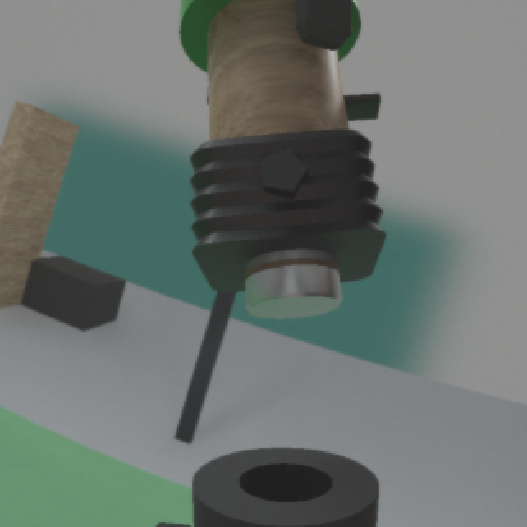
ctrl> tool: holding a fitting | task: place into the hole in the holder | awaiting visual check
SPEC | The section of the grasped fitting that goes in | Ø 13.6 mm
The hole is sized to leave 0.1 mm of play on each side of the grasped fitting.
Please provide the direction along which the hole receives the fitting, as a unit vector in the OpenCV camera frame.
[-0.02, 1.00, -0.04]
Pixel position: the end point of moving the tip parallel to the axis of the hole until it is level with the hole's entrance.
[291, 478]
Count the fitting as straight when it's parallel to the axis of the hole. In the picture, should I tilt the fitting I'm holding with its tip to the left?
Yes
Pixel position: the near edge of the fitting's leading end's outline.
[292, 296]
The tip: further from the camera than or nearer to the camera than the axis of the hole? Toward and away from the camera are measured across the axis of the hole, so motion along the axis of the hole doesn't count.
Further
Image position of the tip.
[294, 308]
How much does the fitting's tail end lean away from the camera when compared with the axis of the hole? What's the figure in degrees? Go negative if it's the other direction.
22.2
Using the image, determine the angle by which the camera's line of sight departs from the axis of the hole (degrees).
64.5
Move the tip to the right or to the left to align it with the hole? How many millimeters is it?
0.8 mm left
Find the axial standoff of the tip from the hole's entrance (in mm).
26.2
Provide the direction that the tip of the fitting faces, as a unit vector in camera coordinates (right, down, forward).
[0.10, 0.91, -0.41]
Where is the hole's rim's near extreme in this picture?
[285, 502]
